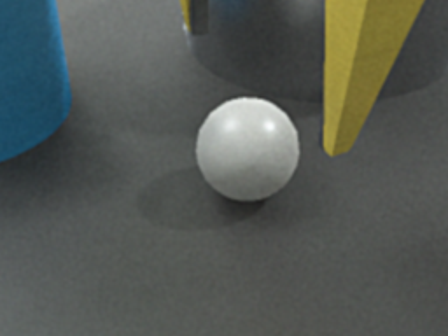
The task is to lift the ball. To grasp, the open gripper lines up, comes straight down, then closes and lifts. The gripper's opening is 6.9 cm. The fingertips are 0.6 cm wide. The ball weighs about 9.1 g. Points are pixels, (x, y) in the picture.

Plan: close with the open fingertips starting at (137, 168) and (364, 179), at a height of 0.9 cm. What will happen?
It's held firmly, and lifts cleanly.
